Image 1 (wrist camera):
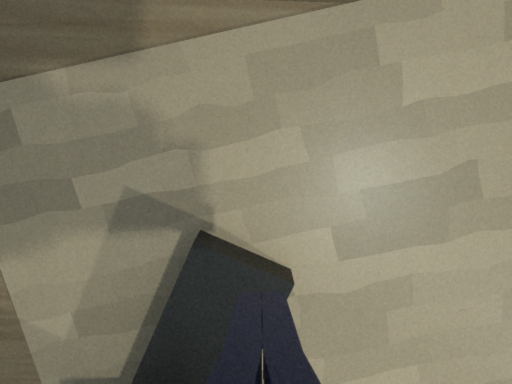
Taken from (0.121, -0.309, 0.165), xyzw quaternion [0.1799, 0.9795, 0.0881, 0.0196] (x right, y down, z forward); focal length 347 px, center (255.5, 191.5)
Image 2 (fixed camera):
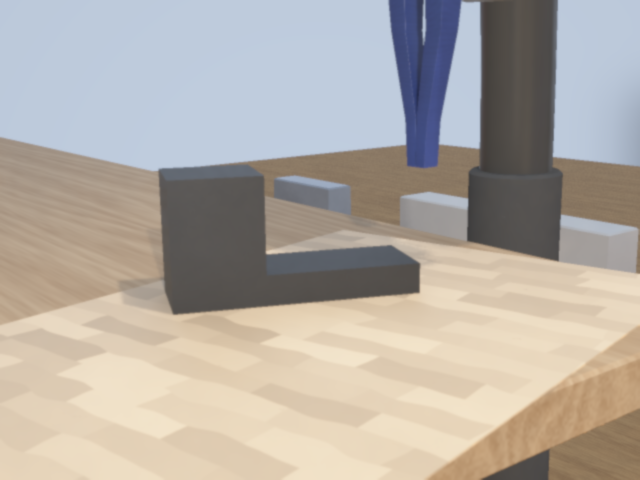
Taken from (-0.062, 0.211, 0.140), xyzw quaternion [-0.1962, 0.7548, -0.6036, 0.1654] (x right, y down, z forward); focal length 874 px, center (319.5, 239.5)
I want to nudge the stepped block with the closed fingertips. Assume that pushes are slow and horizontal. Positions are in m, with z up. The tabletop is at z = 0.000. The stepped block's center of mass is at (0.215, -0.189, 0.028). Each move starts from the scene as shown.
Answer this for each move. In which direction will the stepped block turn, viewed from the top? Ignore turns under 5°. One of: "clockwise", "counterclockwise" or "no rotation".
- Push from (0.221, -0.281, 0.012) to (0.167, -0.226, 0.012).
clockwise
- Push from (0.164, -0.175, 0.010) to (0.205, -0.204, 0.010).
counterclockwise
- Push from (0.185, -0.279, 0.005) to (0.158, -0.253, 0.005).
clockwise
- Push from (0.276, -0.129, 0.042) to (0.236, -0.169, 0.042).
no rotation
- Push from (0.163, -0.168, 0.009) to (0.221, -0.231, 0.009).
counterclockwise
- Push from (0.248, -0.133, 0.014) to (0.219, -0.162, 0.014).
counterclockwise
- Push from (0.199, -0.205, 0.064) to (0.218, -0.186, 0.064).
no rotation
